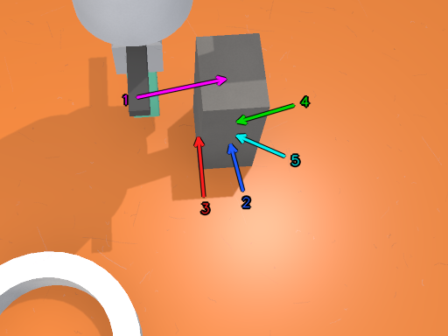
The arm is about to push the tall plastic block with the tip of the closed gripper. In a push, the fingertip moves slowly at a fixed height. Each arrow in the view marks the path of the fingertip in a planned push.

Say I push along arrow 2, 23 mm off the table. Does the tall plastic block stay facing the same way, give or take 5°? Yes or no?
Yes
